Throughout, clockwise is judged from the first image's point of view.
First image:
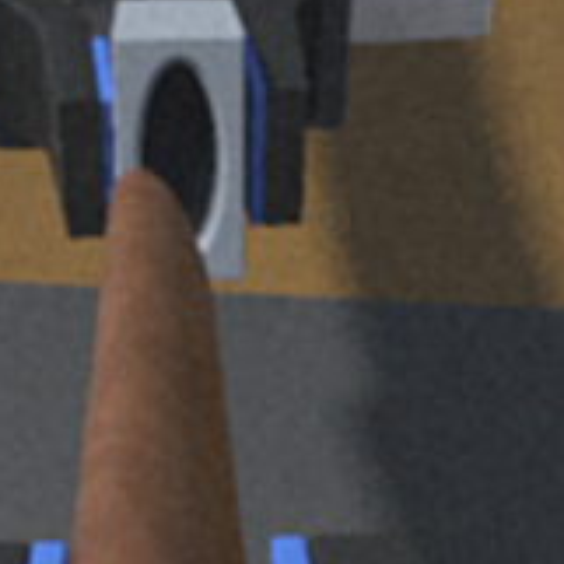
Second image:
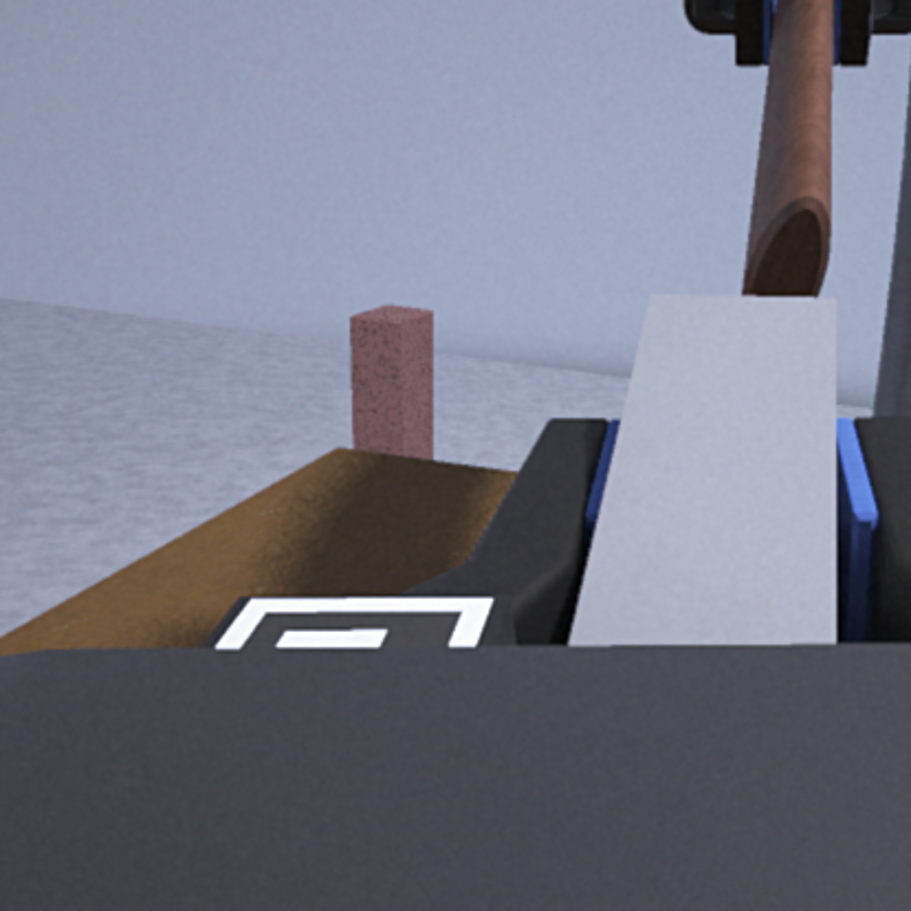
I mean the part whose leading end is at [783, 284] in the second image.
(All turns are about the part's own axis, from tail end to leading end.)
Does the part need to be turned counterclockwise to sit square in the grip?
no
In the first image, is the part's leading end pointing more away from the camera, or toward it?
away
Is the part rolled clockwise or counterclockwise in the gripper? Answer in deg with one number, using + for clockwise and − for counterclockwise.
-16
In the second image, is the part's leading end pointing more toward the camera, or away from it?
toward
